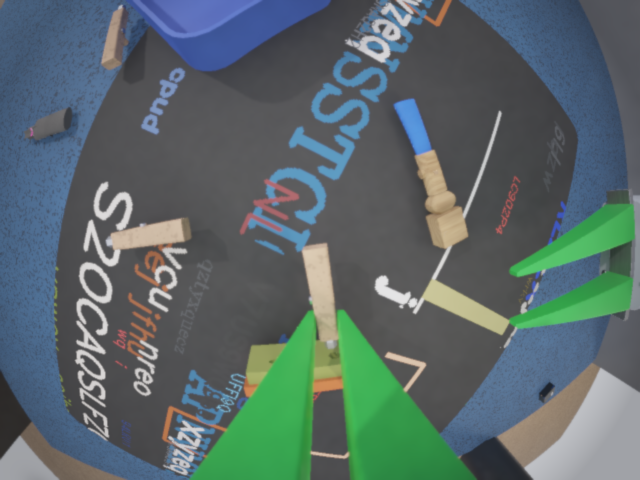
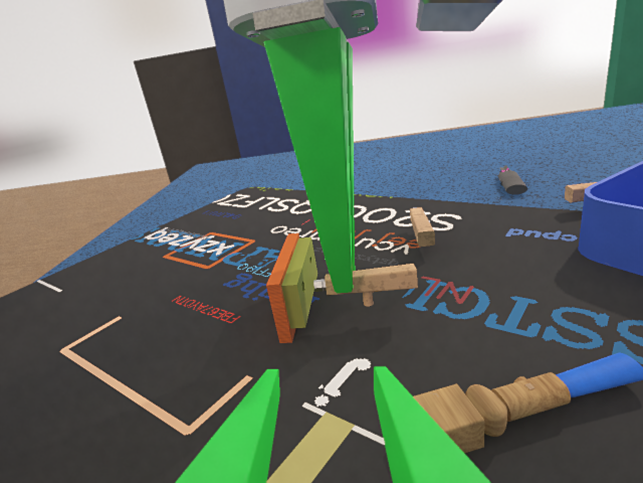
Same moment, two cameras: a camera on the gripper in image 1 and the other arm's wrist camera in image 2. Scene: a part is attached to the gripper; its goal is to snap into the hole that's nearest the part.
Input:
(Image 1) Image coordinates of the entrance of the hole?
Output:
(334, 355)

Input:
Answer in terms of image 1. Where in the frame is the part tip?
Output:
(331, 346)

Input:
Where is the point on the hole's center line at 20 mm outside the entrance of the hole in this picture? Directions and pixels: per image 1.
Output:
(332, 320)

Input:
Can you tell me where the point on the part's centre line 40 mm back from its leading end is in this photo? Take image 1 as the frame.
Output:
(318, 268)

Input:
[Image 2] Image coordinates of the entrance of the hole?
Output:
(303, 286)

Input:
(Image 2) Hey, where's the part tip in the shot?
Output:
(314, 286)

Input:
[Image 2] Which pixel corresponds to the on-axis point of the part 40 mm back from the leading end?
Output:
(395, 277)

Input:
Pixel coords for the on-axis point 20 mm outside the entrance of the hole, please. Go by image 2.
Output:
(343, 283)

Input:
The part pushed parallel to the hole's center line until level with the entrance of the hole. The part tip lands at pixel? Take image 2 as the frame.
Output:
(304, 286)

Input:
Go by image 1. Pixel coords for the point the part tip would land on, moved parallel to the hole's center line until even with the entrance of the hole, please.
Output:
(331, 354)

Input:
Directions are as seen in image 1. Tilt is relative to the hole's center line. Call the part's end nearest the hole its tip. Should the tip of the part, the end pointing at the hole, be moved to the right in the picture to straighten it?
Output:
No
